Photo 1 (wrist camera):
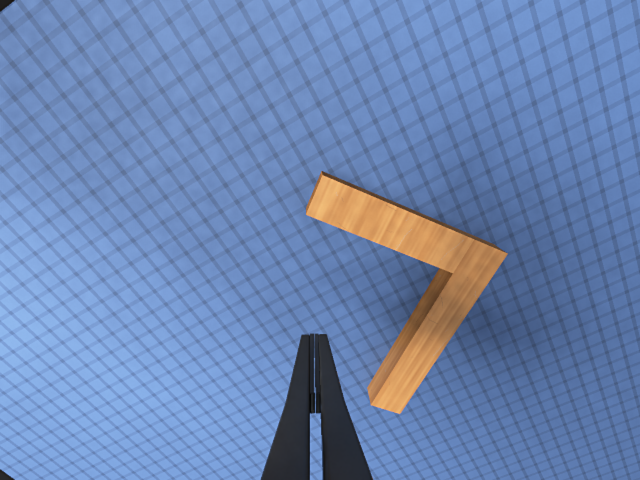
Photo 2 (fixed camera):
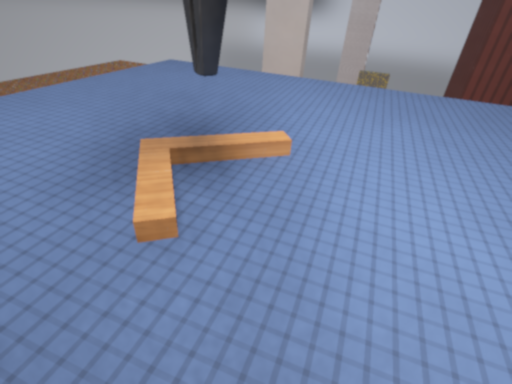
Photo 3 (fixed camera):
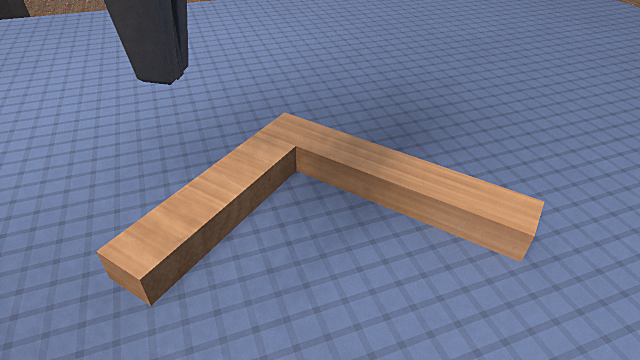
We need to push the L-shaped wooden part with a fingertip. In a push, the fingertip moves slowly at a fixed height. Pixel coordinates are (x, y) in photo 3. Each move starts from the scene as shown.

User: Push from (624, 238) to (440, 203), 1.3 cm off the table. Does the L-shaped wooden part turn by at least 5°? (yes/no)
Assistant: no

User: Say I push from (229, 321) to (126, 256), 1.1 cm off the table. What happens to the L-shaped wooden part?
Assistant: It slides, and turns clockwise by about 15° (seen from above).

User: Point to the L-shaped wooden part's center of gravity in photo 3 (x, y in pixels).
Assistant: (318, 187)

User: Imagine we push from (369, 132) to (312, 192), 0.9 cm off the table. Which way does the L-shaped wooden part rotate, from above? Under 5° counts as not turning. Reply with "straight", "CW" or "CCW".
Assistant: straight

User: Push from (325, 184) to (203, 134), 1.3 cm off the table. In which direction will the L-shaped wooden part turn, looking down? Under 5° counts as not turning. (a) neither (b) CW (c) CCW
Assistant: a

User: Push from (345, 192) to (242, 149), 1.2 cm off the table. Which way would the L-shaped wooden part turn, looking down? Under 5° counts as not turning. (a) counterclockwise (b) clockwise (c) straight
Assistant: c

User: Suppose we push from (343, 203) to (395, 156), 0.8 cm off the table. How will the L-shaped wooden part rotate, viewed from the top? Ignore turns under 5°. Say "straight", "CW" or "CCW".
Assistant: CCW

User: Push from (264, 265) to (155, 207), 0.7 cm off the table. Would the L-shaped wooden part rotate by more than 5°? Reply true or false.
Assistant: true

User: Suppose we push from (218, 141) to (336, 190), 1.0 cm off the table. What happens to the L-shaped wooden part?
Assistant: It slides along with almost no turn.

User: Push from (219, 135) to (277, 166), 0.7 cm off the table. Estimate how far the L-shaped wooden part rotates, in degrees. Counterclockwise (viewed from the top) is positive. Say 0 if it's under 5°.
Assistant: 0

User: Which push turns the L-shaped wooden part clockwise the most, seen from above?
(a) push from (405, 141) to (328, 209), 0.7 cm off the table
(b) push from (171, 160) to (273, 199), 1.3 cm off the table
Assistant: (a)
